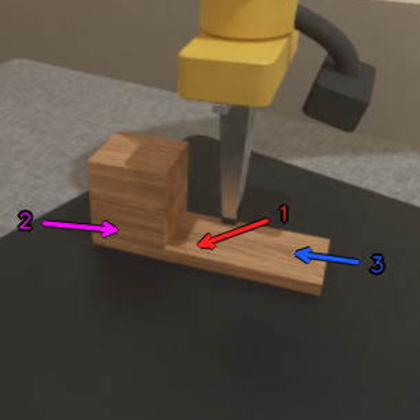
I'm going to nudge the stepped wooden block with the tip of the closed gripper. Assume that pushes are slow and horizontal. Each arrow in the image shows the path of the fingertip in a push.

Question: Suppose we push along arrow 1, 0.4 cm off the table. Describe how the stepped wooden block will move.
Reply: It slides, and turns clockwise by about 35° (seen from above).
